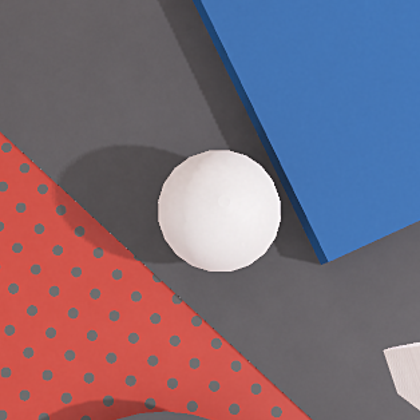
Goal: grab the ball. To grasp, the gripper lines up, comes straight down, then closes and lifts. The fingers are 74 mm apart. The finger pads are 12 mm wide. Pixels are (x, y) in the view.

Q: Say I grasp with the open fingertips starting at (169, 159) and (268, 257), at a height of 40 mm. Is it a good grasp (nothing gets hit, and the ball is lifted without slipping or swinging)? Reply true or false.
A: true
